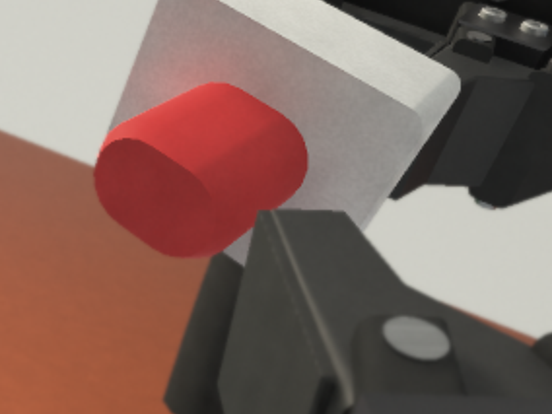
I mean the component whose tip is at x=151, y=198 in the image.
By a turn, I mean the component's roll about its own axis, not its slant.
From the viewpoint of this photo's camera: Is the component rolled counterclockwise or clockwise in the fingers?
clockwise
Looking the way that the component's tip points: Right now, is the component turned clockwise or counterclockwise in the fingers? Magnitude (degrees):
counterclockwise, 8°
